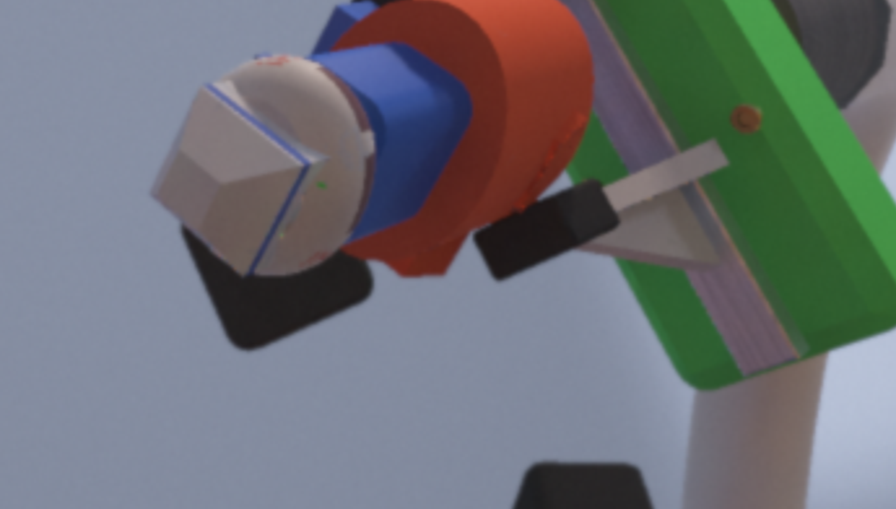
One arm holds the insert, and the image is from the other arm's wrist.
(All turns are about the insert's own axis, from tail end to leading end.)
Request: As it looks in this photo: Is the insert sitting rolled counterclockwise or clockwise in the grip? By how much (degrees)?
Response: 29° counterclockwise
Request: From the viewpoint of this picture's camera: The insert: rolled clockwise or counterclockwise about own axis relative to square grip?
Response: counterclockwise
